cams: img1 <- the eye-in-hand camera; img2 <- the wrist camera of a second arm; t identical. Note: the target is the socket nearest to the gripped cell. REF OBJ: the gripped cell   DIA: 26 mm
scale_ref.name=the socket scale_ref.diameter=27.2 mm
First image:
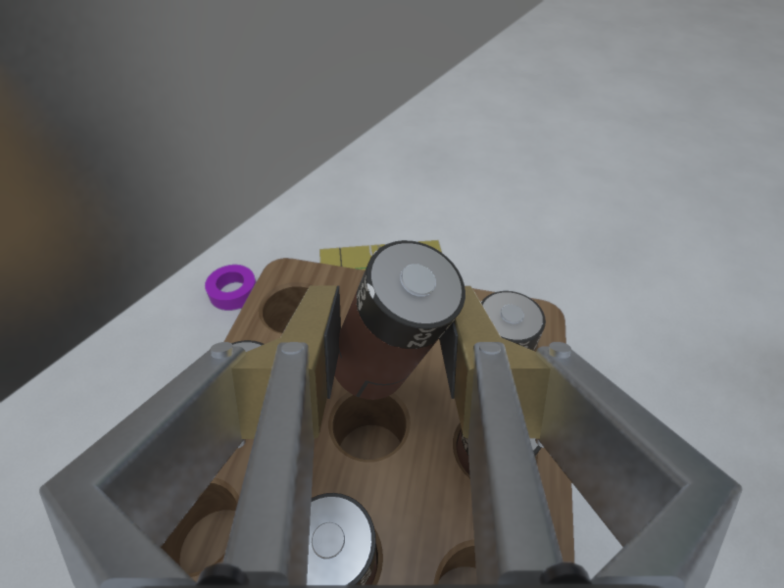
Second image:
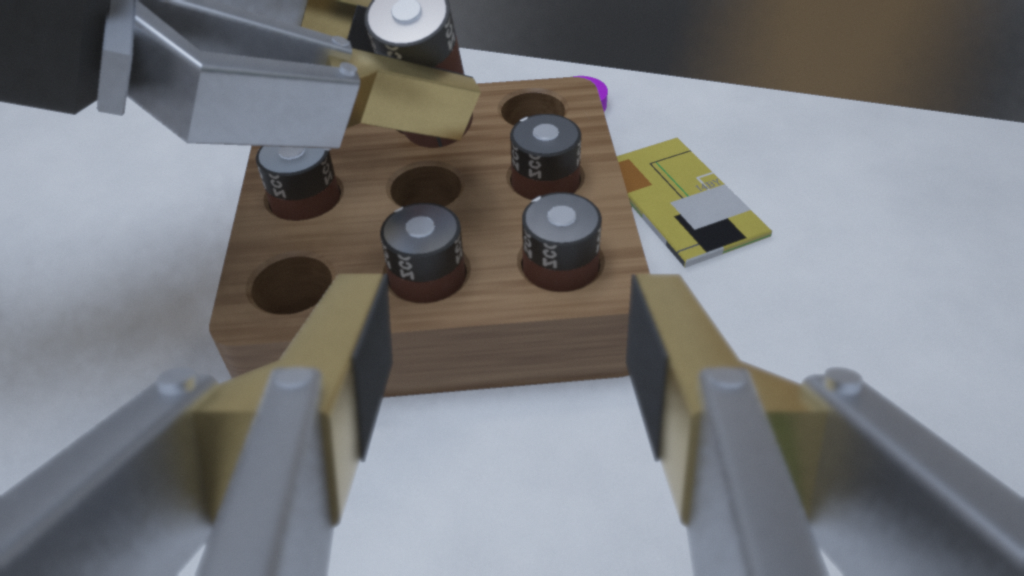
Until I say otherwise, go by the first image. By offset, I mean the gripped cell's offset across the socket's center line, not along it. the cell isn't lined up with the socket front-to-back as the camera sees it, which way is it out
back, away from the camera

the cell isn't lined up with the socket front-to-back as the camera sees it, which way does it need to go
forward, toward the camera

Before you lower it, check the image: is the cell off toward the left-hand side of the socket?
No

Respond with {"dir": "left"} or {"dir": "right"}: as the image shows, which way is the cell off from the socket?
{"dir": "right"}

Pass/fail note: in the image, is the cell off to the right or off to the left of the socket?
Off to the right

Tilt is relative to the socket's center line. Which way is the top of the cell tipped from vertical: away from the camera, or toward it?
toward

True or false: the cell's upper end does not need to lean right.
true
